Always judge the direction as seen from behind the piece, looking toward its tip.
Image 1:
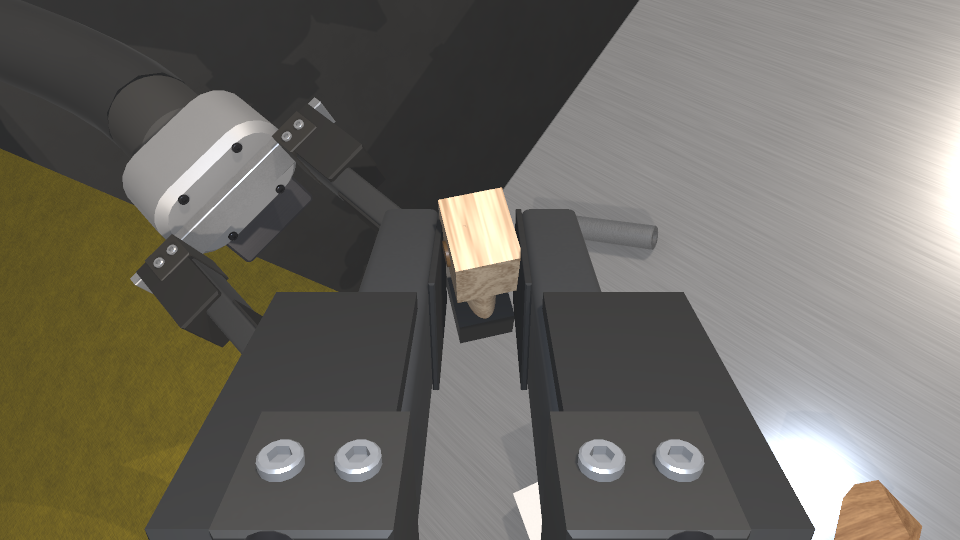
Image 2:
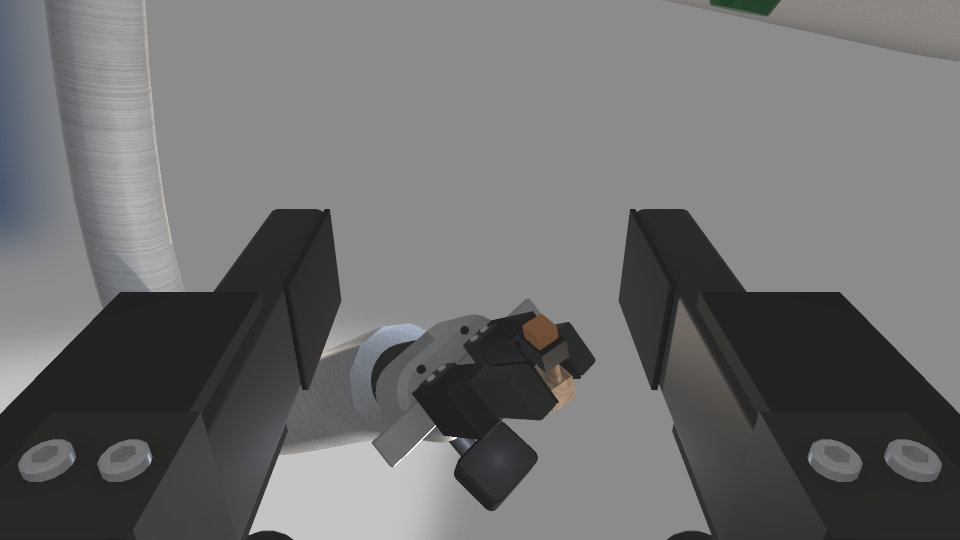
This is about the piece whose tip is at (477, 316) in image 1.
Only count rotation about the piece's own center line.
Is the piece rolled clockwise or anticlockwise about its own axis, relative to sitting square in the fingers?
anticlockwise
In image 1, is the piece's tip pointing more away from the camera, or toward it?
away
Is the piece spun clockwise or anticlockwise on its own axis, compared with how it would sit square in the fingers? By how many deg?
anticlockwise, 13.5°
